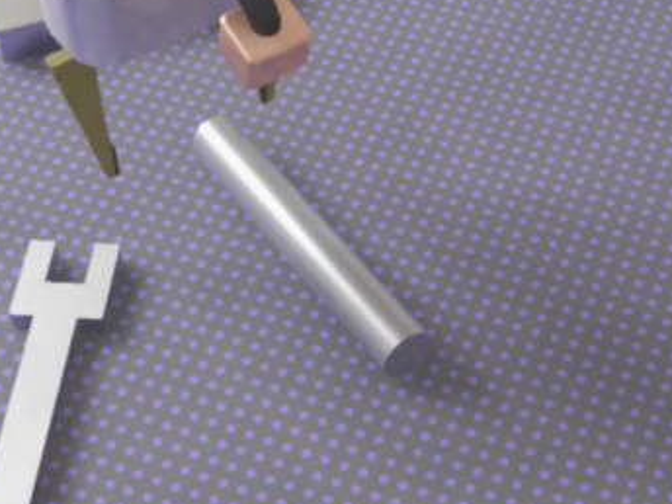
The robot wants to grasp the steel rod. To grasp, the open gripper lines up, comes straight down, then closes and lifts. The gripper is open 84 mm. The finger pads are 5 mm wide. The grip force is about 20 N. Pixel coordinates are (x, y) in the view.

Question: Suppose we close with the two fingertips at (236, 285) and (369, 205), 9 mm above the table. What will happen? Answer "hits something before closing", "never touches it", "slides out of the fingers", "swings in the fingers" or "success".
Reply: success
